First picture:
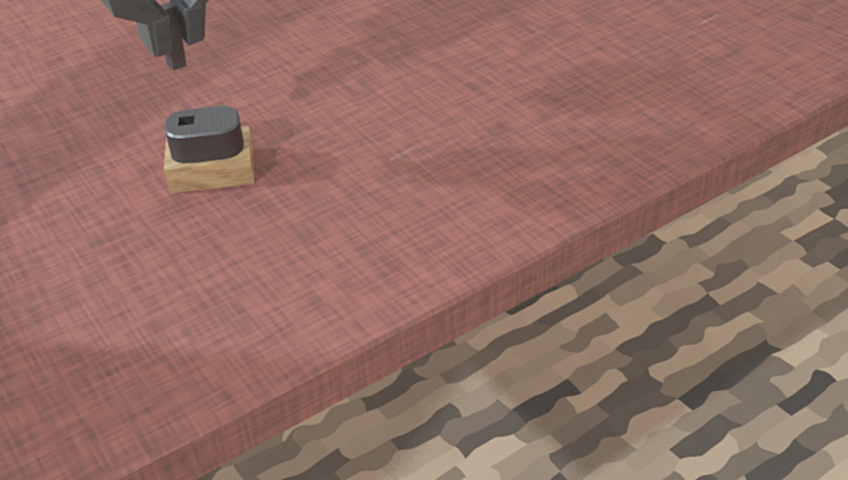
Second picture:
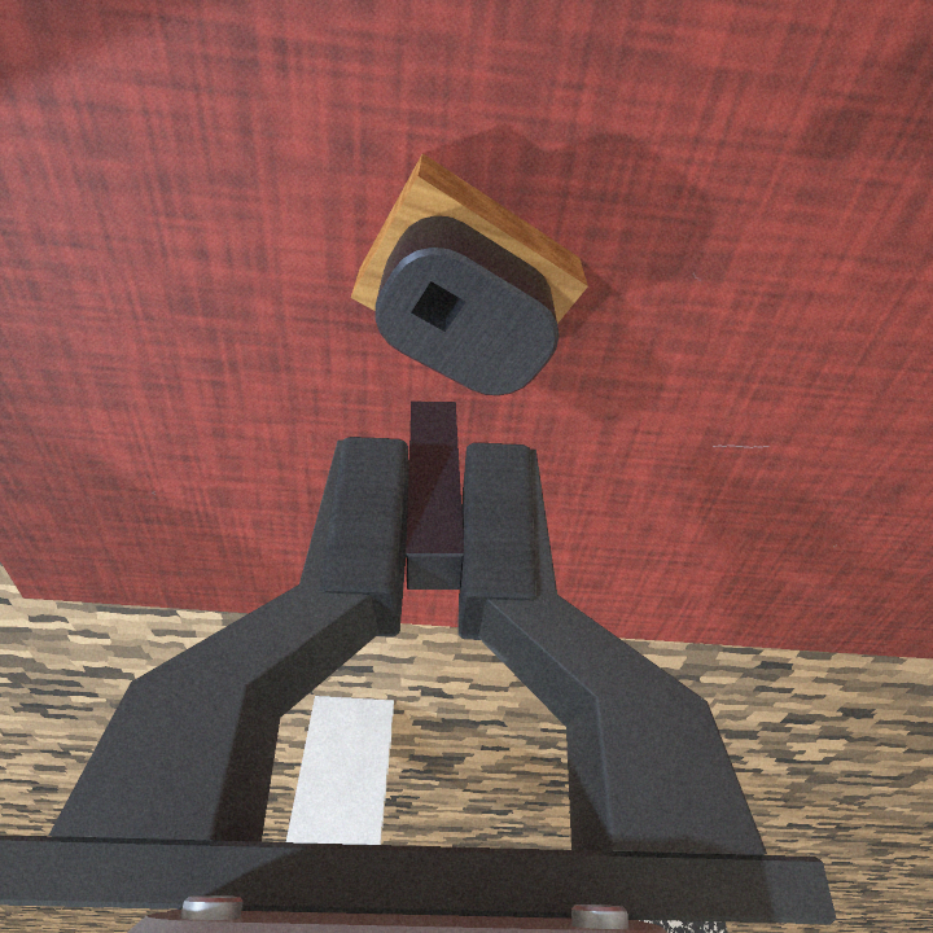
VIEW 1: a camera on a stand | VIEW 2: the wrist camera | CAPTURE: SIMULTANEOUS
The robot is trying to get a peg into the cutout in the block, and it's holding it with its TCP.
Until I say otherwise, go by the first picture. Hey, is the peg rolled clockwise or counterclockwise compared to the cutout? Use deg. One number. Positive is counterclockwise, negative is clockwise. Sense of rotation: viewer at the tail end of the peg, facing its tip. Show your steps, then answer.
Across its tip, its midline runs from (170, 68) to (183, 63)
Matched to the cutout, that would run from (169, 66) to (184, 65)
So it's rolled about 29° counterclockwise
Final answer: +29
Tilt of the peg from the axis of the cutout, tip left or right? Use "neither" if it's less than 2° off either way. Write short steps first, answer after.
Tip at (176, 65)
30 mm back along its center line: (168, 16)
If it were straight, that would be at (166, 17)
The difference has a component of 2.8 px right
At about 1.9 px/mm, that's 2.8 / 1.9 = 1.5 mm
Its tail end leans asin(1.5 / 30) = 3° that way, so its tip points left
Final answer: left
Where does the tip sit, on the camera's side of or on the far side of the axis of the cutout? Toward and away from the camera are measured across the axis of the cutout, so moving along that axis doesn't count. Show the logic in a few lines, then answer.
The first picture: tip at (176, 65), cutout at (186, 120)
The second picture: tip at (433, 418), cutout at (438, 307)
Let g be the gap along the axis, d the offset away from the first picture's camera, and s the offset to the right in the first picture
s ≈ 1.6 mm
In the first picture it looks 30.5 mm out along the axis: 0.84 g + 0.54 d = 30.5
In the second picture it looks 20.0 mm out along the axis: 0.47 g - 0.84 d + 0.27 s = 20.0
Solving: g = 37.7 mm, d = -2.2 mm
Final answer: camera's side
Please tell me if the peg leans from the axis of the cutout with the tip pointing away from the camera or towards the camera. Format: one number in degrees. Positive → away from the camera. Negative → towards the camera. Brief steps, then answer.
Tip at (176, 65)
30 mm back along its center line: (168, 16)
If it were straight, that would be at (166, 17)
The difference has a component of 0.7 px away from the camera
At about 0.88 px/mm, that's 0.7 / 0.88 = 0.8 mm
Its tail end leans asin(0.8 / 30) = 2° that way, so its tip points towards the camera
Final answer: -2
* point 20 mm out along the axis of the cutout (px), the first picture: (179, 91)
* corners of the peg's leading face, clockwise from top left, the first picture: (167, 65), (180, 60), (186, 66), (173, 70)
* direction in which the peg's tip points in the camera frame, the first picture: [0.00, 0.78, 0.62]
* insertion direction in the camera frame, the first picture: [0.04, 0.76, 0.65]
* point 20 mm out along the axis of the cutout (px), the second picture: (434, 354)
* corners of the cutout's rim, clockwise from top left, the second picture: (430, 281), (466, 301), (445, 332), (410, 312)
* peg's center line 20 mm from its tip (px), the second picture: (433, 493)
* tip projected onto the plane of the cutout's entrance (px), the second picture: (440, 317)
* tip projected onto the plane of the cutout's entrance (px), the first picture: (189, 122)
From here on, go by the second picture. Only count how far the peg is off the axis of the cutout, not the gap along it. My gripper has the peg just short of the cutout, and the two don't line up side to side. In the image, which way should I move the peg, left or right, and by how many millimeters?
Left, 0.8 mm
